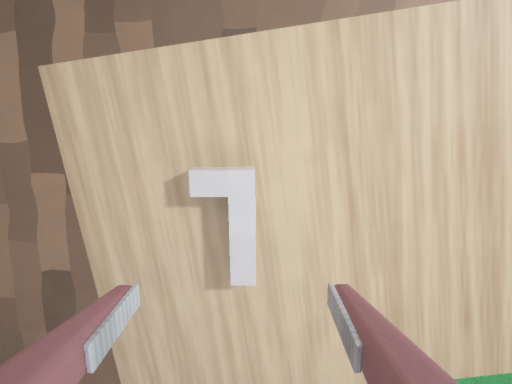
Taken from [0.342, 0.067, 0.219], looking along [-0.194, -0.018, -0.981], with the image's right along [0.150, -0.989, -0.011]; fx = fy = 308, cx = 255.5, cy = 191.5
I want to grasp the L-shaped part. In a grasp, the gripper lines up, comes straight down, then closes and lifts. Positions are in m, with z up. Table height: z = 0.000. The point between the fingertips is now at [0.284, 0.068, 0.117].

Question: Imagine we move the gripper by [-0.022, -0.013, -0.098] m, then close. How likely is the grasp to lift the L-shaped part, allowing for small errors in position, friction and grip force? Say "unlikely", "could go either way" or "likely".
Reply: could go either way

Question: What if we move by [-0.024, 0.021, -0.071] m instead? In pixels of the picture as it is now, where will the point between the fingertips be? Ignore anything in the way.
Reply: [202, 263]

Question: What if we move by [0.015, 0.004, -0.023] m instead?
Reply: [232, 232]
